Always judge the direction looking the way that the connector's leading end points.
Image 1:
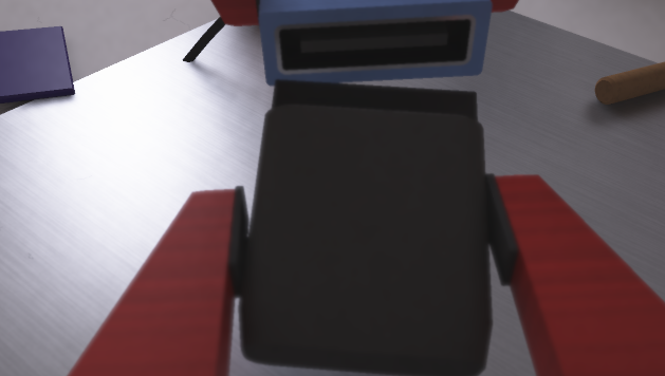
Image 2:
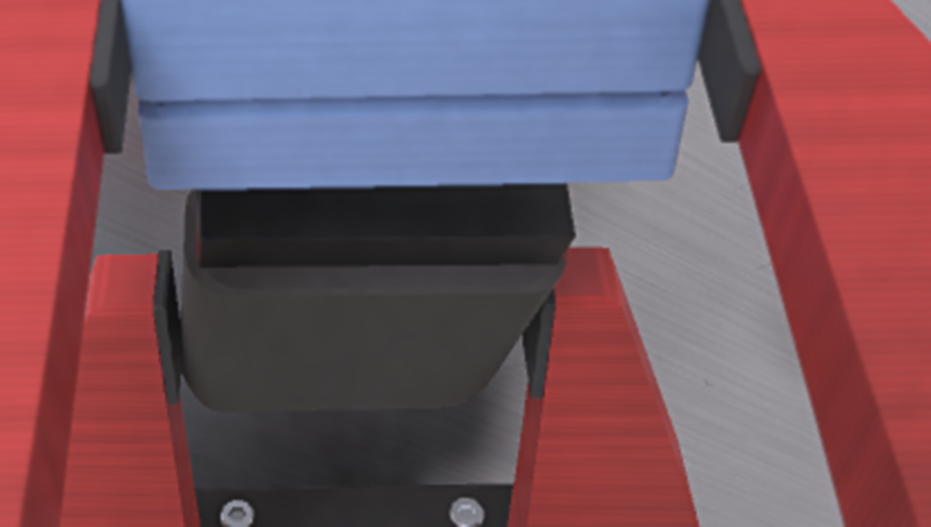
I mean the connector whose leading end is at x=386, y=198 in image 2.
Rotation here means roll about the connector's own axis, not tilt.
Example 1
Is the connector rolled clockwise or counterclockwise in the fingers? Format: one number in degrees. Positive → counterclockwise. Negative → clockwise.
-2

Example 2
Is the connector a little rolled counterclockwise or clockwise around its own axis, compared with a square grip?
clockwise
